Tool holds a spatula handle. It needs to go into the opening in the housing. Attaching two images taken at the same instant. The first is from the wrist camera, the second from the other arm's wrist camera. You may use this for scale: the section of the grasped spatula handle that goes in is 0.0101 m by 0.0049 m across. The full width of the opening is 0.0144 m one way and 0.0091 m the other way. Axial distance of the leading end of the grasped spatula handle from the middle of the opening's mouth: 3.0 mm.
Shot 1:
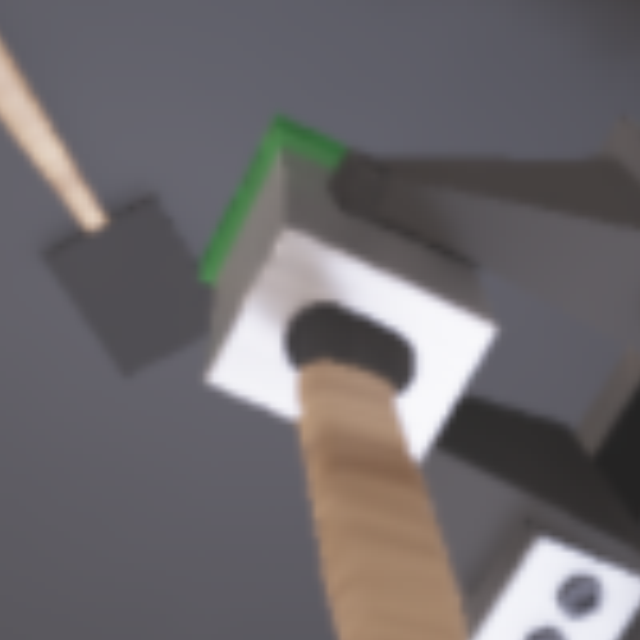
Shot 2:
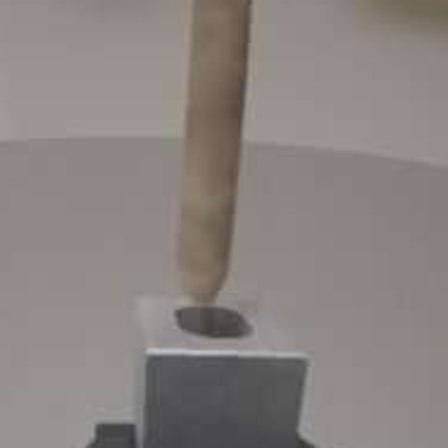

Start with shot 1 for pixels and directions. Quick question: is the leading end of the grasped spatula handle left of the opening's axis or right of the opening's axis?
left
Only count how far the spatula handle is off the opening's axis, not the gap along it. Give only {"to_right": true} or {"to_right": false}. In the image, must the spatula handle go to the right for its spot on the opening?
{"to_right": true}
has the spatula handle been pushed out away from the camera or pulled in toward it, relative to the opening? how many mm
pushed out away from the camera, 1.5 mm
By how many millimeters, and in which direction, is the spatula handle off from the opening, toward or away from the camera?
1.5 mm away from the camera
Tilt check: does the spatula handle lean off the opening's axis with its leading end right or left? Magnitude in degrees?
left, 3°
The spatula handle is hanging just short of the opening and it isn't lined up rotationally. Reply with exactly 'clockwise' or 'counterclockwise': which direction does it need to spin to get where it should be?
clockwise
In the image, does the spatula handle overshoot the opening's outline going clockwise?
No.
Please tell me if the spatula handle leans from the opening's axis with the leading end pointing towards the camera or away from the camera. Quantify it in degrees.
away, 1°
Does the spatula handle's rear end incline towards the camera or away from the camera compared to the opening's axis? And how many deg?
towards, 1°
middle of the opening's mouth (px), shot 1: (351, 354)
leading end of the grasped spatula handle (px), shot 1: (341, 379)
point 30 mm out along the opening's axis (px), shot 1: (366, 475)
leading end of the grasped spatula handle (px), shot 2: (198, 297)
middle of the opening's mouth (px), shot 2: (212, 320)
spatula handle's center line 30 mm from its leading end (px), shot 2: (218, 54)
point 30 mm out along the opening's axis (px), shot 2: (223, 79)
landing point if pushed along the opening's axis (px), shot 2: (197, 319)
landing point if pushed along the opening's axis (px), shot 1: (340, 368)
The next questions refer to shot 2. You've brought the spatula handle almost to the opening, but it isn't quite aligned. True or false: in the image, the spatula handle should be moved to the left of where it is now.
False
